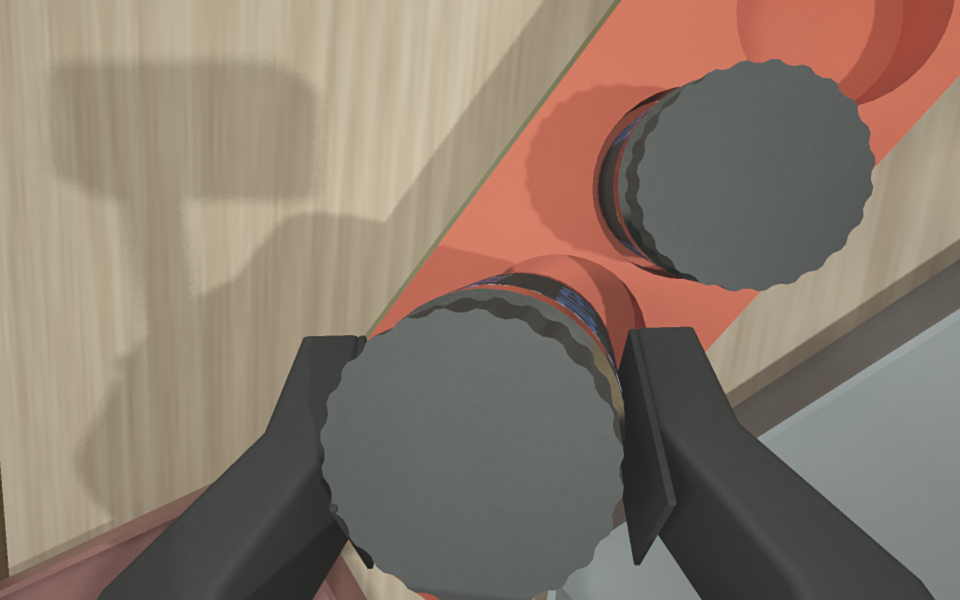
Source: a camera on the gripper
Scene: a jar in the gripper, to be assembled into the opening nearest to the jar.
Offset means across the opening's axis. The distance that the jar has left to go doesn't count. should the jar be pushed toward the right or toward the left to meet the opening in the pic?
toward the right
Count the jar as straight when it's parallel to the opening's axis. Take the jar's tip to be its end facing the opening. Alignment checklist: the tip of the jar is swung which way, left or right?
right
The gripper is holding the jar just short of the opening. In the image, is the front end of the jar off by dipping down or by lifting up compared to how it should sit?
down
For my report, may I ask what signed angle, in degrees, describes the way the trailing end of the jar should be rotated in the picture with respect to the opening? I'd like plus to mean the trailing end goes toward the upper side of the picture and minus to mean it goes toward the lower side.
-4°
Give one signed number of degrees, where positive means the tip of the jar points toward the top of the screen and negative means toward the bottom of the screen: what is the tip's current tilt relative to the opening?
-4
